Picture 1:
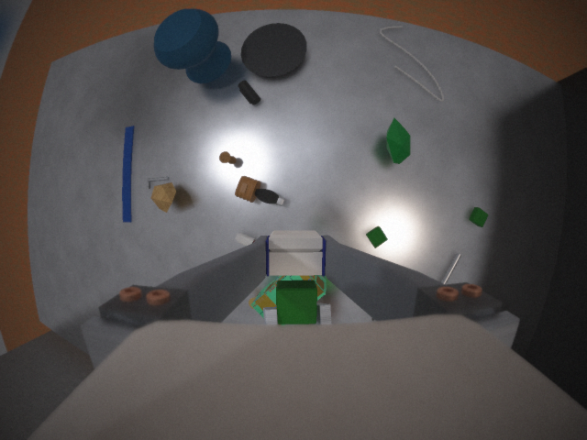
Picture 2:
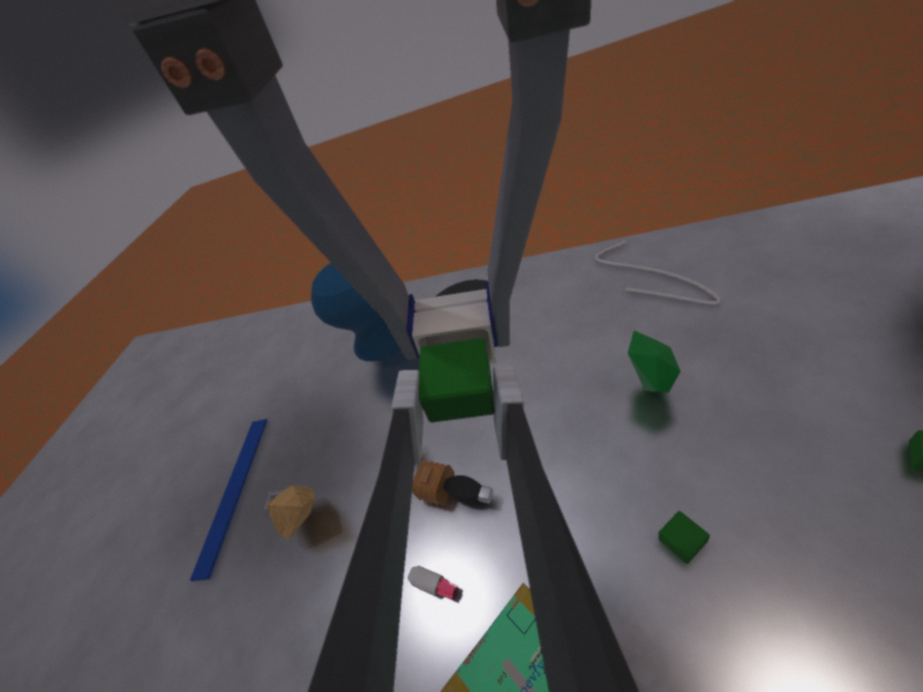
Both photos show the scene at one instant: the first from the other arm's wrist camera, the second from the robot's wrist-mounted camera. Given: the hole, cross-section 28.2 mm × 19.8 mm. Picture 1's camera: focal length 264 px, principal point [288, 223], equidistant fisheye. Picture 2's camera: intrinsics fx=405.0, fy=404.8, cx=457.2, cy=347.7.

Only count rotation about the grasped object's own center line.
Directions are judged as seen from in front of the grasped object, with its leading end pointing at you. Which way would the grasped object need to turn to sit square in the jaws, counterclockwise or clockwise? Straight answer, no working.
counterclockwise
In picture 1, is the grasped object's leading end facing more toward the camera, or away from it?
toward
